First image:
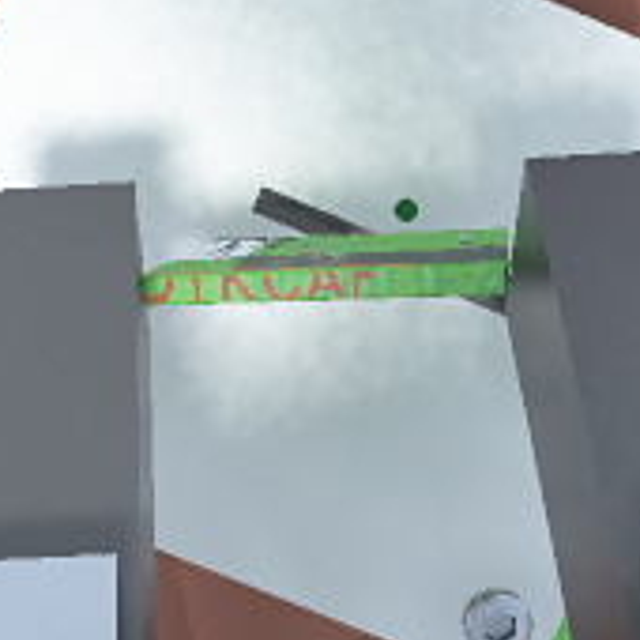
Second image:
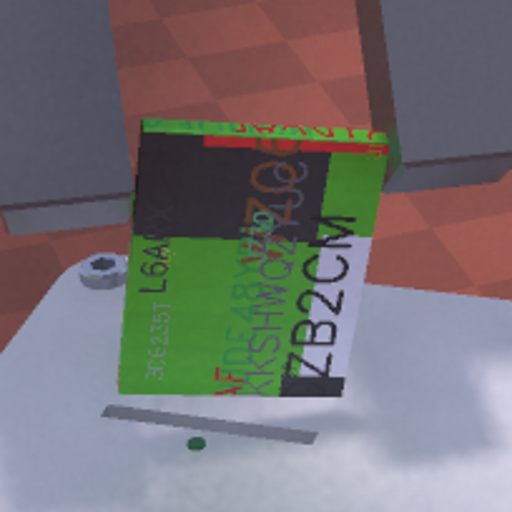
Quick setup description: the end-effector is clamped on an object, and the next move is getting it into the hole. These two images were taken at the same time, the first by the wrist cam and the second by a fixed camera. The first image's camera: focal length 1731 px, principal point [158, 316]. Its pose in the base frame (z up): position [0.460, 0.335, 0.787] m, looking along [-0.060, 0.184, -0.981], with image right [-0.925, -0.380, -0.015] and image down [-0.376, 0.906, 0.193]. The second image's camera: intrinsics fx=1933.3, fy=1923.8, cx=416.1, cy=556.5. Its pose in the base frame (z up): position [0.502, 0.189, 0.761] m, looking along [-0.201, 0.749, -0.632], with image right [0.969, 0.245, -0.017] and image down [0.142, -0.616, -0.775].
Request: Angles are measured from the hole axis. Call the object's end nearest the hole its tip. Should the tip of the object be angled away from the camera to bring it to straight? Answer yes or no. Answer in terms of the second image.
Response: no

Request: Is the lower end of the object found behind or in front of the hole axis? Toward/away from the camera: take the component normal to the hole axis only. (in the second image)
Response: in front

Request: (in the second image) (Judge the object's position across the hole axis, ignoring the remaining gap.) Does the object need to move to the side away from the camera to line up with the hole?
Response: Yes

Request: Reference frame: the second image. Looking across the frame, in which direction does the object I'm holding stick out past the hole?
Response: To the right.

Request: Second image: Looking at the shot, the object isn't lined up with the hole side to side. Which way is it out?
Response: Right

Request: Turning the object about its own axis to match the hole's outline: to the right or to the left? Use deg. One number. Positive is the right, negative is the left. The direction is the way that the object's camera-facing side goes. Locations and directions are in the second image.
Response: -26.0

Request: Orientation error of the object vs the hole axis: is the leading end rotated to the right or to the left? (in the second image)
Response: left

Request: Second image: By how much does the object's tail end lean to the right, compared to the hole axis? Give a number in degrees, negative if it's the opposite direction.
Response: 10.6

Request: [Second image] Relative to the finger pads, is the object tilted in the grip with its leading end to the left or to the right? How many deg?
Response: left, 9.9°
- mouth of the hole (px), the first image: [386, 252]
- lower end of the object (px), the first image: [361, 246]
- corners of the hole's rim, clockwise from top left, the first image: [261, 185], [521, 292], [509, 318], [250, 211]
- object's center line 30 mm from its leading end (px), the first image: [323, 281]
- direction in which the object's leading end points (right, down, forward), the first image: [0.20, -0.12, 0.97]
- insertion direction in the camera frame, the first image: [0.01, -0.19, 0.98]
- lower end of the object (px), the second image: [230, 391]
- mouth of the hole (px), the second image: [208, 424]
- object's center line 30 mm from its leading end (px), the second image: [265, 147]
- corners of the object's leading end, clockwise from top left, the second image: [116, 383], [338, 387], [341, 398], [118, 395]
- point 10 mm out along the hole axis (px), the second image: [200, 347]
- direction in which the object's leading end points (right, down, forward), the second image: [-0.17, 0.73, 0.66]
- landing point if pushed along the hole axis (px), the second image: [234, 428]
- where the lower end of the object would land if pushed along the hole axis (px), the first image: [355, 237]
